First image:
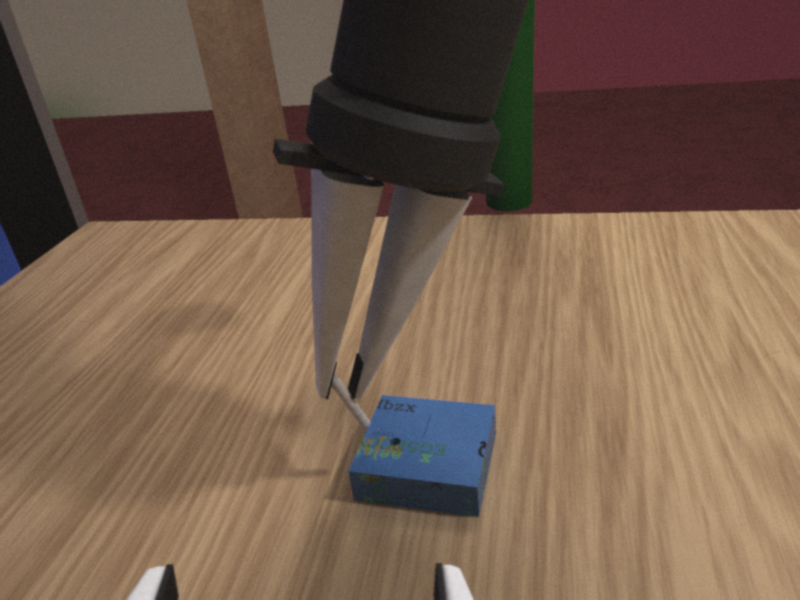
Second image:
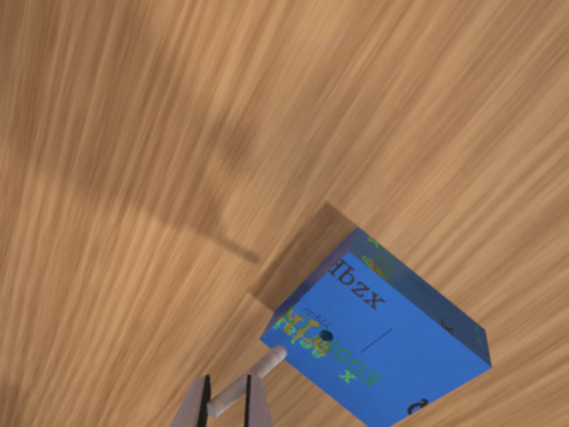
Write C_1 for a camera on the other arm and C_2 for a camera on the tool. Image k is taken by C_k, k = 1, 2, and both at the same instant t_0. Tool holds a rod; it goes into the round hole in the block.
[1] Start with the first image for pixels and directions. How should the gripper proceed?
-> Tilt the rod's rear end 21° to the right and 2° further from the camera, pivoting on its tip. Move the rod 12 mm to the right and 1 mm further from the camera. Then push it straight in.
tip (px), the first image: (367, 426)
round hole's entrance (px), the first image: (394, 441)
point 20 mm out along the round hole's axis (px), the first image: (390, 410)
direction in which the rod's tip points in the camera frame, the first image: [0.43, 0.73, 0.53]
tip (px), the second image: (284, 348)
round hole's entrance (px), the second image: (325, 336)
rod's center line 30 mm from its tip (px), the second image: (222, 401)
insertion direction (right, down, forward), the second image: [0.31, -0.41, 0.86]
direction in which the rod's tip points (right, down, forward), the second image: [0.62, -0.30, 0.72]
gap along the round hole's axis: 13 mm
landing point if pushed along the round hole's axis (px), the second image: (294, 325)
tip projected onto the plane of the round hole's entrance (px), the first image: (370, 446)
